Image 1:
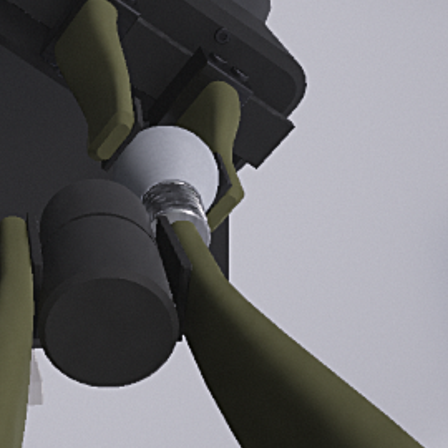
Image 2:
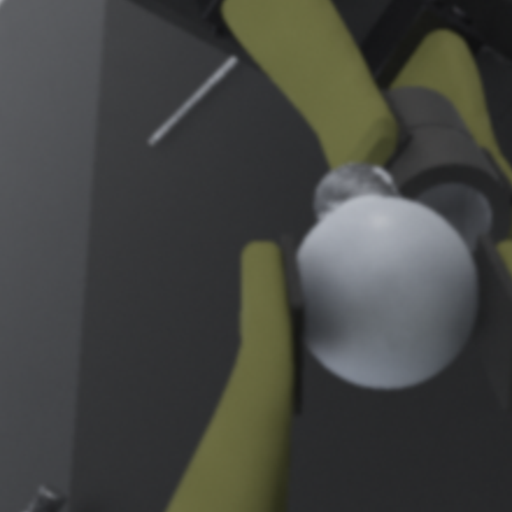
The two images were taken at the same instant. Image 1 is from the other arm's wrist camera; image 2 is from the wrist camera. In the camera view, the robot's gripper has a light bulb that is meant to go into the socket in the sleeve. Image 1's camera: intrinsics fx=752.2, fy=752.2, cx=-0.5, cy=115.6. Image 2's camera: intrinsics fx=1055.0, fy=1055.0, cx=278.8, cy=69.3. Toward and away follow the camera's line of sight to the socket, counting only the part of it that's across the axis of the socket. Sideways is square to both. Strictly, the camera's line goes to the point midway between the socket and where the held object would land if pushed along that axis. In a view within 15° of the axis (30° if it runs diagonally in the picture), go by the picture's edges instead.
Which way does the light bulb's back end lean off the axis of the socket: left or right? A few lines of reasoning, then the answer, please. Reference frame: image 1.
Leading end at [177, 239]
30 mm back along its center line: [163, 167]
If it were straight, that would be at [153, 173]
The difference has a component of 10.3 px right
At about 4.77 px/mm, that's 10.3 / 4.77 = 2.2 mm
Its back end leans asin(2.2 / 30) = 4° that way, so its leading end points left
Final answer: right
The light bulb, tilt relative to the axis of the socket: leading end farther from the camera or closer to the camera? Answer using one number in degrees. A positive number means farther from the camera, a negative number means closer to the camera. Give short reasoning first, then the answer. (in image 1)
Leading end at [177, 239]
30 mm back along its center line: [163, 167]
If it were straight, that would be at [153, 173]
The difference has a component of 3.5 px closer to the camera
At about 4.33 px/mm, that's 3.5 / 4.33 = 0.8 mm
Its back end leans asin(0.8 / 30) = 2° that way, so its leading end points farther from the camera
Final answer: +2
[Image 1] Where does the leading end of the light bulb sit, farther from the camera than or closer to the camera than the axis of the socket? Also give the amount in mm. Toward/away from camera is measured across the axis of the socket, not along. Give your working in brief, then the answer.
Image 1: leading end at [177, 239], socket at [94, 229]
Image 2: leading end at [356, 200], socket at [448, 222]
Let g be the gap along the axis, d the offset away from image 1's camera, and s the offset to the right in image 1
s ≈ 13.4 mm
In image 1 it looks -3.4 mm out along the axis: 0.45 g - 0.89 d + 0.1 s = -3.4
In image 2 it looks -7.7 mm out along the axis: 0.53 g + 0.21 d - 0.82 s = -7.7
Solving: g = 3.4 mm, d = 7.1 mm
Final answer: farther, 7.1 mm
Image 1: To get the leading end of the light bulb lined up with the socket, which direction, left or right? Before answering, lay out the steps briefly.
Leading end at [177, 239], socket at [94, 229]
Gap along the axis ≈ 3.4 mm
Pushed straight in, it lands at [180, 248]
Its miss has a component of 78.9 px right
Scale that way ≈ 5.89 px/mm
Offset = 78.9 / 5.89 = 13.4 mm
Final answer: left
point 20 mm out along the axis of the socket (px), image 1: [88, 183]
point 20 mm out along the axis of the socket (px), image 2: [484, 300]
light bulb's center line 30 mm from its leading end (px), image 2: [390, 311]
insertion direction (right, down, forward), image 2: [-0.08, -0.36, 0.93]
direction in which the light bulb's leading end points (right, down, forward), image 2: [-0.05, -0.29, 0.96]
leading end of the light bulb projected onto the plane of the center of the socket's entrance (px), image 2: [352, 189]
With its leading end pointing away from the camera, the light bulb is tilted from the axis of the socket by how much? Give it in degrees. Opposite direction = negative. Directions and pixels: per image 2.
+4
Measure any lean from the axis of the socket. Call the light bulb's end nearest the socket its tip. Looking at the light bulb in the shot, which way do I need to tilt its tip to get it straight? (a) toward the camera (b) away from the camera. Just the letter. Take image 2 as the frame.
a
